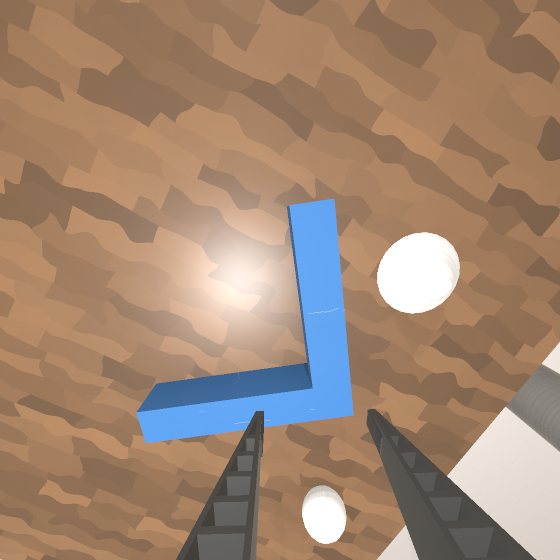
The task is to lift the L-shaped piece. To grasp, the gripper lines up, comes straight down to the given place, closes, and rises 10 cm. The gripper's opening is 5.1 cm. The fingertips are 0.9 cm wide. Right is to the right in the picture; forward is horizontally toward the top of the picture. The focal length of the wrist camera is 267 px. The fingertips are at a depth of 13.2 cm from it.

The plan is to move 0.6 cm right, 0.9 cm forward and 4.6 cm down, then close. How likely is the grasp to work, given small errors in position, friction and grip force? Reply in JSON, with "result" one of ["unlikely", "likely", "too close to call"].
{"result": "likely"}

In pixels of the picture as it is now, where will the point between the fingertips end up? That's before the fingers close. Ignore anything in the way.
[314, 354]
